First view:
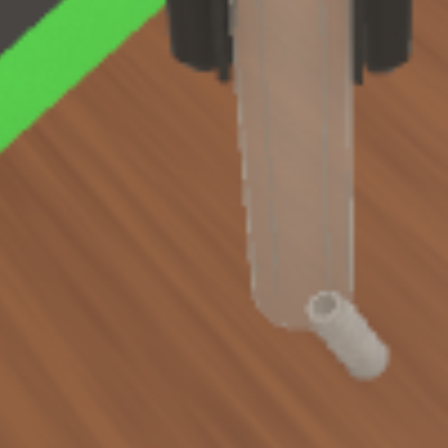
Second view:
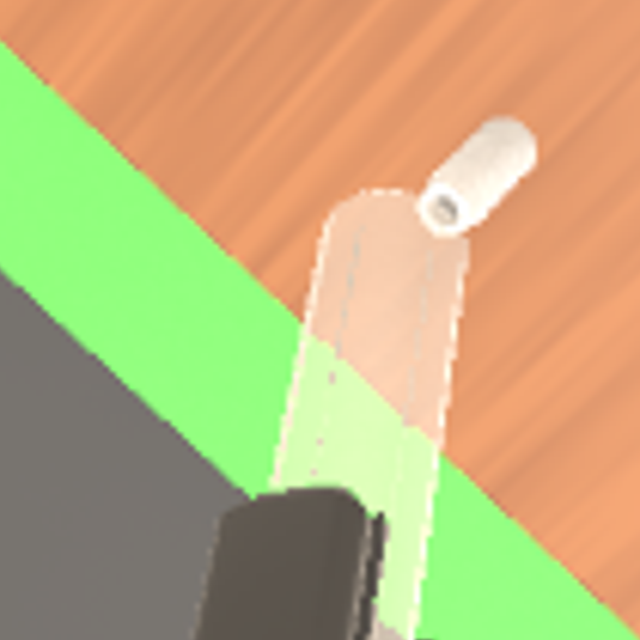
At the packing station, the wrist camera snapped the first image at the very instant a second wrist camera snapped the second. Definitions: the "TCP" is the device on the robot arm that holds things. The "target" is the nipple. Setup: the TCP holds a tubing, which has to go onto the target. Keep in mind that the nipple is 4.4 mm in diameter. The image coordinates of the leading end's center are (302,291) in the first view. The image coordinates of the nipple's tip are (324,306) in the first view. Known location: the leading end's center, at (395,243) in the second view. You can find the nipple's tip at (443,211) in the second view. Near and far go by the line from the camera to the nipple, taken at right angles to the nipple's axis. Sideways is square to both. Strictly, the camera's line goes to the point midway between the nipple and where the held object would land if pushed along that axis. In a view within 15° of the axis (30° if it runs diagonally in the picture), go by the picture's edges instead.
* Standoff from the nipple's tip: 5.6 mm
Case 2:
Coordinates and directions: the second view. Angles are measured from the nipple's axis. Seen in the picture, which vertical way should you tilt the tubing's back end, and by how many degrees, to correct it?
Up, 17°
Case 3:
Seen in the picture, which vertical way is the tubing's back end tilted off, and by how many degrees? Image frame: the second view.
Down, 17°
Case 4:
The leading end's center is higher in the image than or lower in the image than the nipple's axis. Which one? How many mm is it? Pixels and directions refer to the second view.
Lower, 0.2 mm
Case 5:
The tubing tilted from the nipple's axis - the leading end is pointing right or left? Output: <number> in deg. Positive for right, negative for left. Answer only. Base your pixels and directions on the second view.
-13
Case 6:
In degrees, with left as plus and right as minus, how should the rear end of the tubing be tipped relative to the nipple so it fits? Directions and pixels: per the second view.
+13°
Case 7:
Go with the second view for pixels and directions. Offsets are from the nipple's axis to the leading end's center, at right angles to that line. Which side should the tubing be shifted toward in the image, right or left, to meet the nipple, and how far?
Right, 1.1 mm
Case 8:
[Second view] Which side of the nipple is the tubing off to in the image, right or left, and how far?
Left, 1.1 mm
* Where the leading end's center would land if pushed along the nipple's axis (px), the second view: (426,212)
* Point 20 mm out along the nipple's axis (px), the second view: (323,332)
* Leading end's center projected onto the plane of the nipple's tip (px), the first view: (324,317)
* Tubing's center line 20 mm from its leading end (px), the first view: (296,138)
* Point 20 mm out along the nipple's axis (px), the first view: (240,203)
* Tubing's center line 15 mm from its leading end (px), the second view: (367,405)
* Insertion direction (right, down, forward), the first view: [0.33, 0.51, 0.79]
